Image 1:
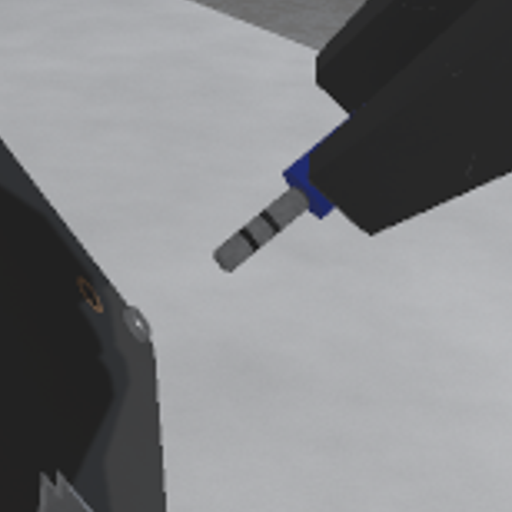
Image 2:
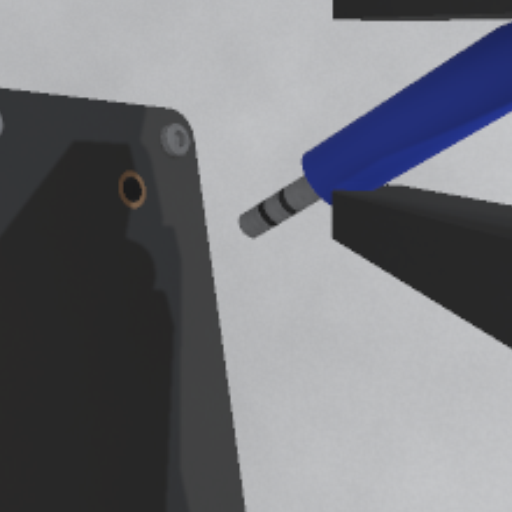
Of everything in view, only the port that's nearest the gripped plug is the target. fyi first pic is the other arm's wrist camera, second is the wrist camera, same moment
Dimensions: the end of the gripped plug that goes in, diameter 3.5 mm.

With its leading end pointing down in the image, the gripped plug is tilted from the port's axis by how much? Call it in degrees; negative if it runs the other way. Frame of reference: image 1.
+6
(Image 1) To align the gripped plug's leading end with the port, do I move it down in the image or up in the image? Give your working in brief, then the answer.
Leading end at (219, 264), port at (89, 295)
Gap along the axis ≈ 17.8 mm
Pushed straight in, it lands at (103, 338)
Its miss has a component of 43.6 px down in the image
Scale that way ≈ 7.64 px/mm
Offset = 43.6 / 7.64 = 5.7 mm
=> up
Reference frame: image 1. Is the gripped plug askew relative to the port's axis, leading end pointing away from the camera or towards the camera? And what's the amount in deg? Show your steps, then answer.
If it were straight, the gripped plug would be seen about 81° from end-on
It's seen about 99° from end-on
Its rear end leans 99 - 81 = 18° away from the camera, so its leading end points towards the camera
=> towards, 18°
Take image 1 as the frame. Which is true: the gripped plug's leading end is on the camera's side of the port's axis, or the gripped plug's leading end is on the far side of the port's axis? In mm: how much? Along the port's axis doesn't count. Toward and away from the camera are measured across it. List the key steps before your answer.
Image 1: leading end at (219, 264), port at (89, 295)
Image 2: leading end at (245, 227), port at (132, 189)
Let g be the gap along the axis, d the offset away from image 1's camera, and s the offset downward in image 1
s ≈ 5.7 mm
In image 1 it looks 15.8 mm out along the axis: 0.97 g + 0.24 d = 15.8
In image 2 it looks 8.1 mm across the axis (down is positive): -0.87 d + 0.5 s = 8.1
Solving: g = 17.8 mm, d = -6.0 mm
=> camera's side, 6.0 mm
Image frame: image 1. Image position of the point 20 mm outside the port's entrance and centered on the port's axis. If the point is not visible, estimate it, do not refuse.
(215, 213)
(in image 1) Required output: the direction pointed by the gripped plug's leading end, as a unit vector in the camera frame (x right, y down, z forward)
[-0.78, 0.62, -0.12]
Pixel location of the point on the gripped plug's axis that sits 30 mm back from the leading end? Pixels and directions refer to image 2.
(434, 112)
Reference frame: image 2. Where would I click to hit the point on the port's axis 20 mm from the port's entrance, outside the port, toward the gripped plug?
(234, 167)
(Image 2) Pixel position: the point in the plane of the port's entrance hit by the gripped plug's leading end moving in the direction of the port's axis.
(153, 240)
